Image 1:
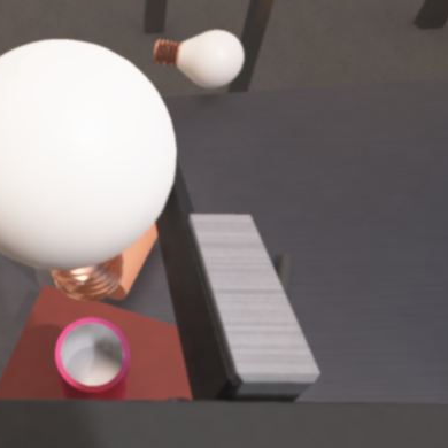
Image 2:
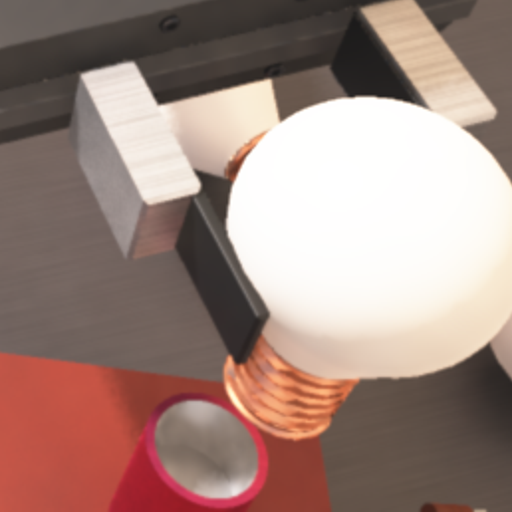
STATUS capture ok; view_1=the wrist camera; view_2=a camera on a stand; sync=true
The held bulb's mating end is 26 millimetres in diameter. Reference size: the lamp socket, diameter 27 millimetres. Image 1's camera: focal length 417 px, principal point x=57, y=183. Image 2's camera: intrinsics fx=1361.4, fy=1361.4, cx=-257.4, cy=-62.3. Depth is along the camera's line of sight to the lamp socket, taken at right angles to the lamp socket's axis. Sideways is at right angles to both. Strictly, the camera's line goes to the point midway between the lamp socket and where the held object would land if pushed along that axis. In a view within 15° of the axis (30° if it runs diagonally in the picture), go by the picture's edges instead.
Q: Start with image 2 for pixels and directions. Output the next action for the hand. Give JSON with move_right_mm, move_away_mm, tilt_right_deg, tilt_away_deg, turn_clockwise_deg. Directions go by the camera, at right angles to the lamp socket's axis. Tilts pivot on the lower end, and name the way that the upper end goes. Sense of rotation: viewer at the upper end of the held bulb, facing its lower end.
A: {"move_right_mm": -7.5, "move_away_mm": 6.3, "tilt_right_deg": -1, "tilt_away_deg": -6, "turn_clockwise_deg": 0}
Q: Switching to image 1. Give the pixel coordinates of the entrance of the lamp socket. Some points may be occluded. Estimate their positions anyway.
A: x=92, y=352
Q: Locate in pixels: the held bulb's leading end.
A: x=88, y=269
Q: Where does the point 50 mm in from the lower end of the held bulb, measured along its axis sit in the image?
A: x=66, y=180
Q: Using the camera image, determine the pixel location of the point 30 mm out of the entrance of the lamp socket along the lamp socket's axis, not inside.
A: x=90, y=320
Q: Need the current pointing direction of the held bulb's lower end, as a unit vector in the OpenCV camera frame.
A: [0.18, 0.64, 0.75]
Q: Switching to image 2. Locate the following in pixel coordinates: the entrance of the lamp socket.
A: x=206, y=448
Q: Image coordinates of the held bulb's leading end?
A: x=276, y=391
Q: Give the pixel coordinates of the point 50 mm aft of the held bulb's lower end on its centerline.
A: x=355, y=261
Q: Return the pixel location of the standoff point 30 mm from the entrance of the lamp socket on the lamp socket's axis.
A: x=235, y=394
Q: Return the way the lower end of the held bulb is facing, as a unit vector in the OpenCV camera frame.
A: [-0.09, 0.76, 0.64]
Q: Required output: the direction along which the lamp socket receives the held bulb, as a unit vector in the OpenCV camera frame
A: [-0.01, 0.72, 0.70]
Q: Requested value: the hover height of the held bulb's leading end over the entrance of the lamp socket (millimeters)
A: 50 mm
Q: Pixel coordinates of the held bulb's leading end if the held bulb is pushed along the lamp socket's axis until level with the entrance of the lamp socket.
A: x=222, y=483
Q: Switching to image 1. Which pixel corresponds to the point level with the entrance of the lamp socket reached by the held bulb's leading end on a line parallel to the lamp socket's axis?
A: x=91, y=330
